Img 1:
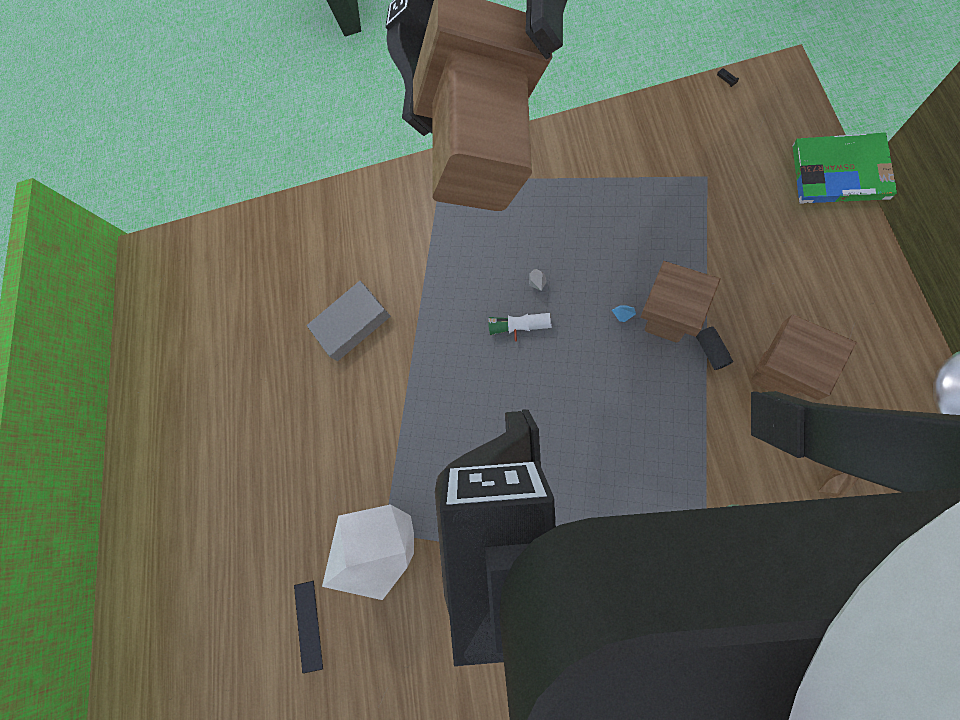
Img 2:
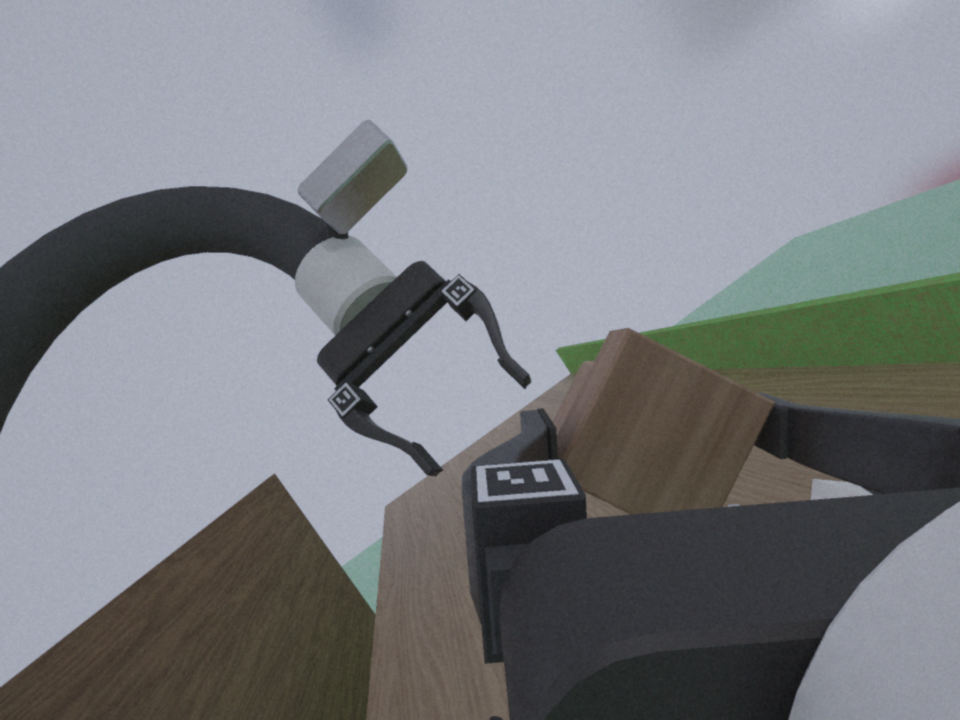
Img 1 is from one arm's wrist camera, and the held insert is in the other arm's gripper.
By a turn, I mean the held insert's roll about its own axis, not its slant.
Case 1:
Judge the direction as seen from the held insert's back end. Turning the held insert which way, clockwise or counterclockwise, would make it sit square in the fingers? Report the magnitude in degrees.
Counterclockwise, 31°
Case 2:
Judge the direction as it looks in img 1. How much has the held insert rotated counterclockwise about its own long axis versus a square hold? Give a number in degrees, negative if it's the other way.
31
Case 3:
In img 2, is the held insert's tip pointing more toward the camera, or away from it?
Away
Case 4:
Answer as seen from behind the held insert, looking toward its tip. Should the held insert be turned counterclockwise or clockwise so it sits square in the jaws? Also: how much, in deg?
Counterclockwise, 31°
